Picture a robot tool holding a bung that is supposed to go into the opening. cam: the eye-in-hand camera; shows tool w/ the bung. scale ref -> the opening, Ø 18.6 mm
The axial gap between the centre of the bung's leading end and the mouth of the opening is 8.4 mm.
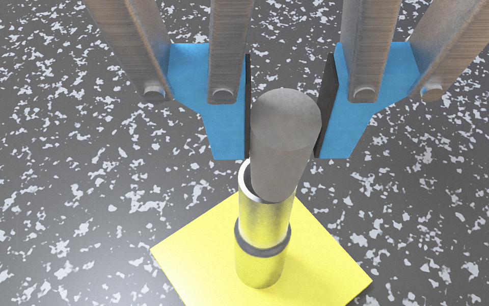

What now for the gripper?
Swing the bung's tail end 7° farther from the camera, pivoting on its leading end. Move the bung 2.2 mm left and 6.1 mm farther from the camera. Then slide it straight in.
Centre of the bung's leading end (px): (273, 180)
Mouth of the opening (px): (268, 177)
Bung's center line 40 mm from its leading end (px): (284, 122)
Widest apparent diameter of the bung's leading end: 46 px
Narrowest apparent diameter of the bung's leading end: 42 px
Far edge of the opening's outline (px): (270, 156)
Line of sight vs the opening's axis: 31°
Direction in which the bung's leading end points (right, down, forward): [-0.01, 0.44, 0.90]
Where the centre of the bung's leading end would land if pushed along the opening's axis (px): (272, 192)
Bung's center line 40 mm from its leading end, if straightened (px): (283, 106)
